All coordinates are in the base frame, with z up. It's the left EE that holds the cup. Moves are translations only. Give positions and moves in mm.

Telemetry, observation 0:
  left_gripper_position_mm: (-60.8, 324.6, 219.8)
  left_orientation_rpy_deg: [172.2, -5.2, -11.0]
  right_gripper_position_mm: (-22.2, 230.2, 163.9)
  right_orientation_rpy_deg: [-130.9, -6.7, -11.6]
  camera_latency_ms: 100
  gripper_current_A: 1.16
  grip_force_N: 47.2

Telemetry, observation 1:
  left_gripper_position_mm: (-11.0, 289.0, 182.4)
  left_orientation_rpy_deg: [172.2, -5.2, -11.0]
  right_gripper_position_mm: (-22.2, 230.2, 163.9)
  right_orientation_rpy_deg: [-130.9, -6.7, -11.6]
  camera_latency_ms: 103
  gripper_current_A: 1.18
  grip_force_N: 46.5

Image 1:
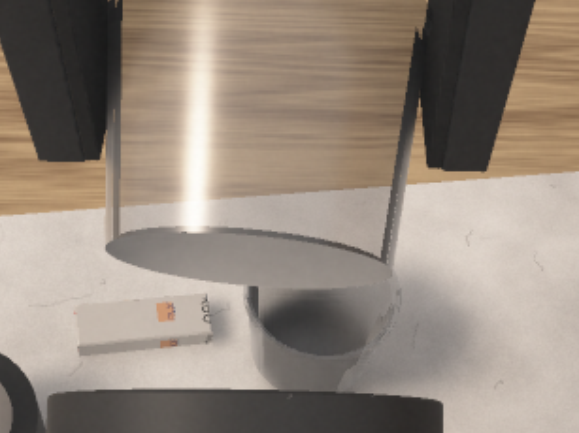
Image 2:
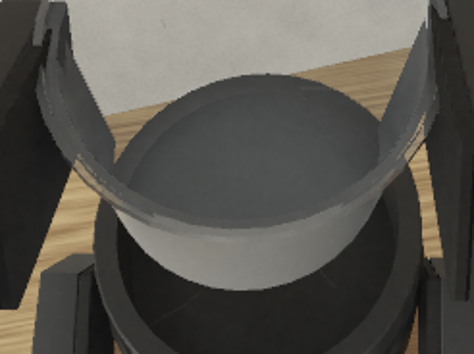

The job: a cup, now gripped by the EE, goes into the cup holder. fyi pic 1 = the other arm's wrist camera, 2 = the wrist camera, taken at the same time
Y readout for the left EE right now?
289.0 mm
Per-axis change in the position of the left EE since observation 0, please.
(49.8, -35.6, -37.4)
